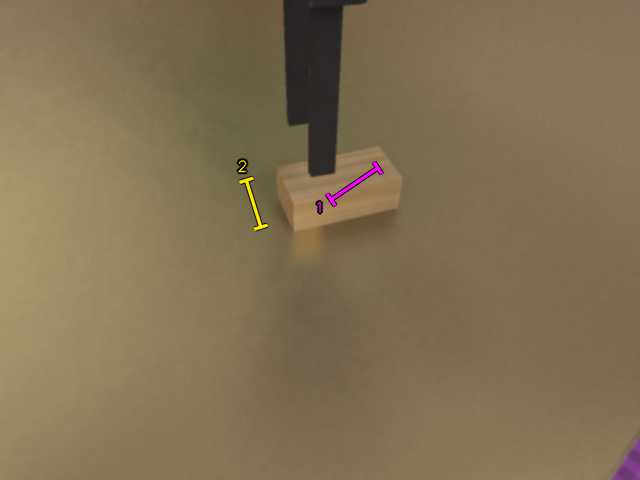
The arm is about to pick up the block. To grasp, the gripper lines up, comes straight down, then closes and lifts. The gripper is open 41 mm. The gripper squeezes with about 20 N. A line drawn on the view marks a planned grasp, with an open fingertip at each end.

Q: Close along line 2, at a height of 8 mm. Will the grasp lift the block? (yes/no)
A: no
